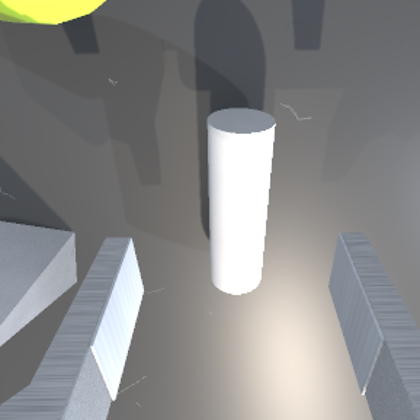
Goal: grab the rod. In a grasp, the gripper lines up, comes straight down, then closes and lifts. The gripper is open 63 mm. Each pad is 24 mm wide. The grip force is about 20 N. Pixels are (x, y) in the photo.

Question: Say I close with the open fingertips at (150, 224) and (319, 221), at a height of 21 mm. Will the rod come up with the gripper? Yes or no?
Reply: No
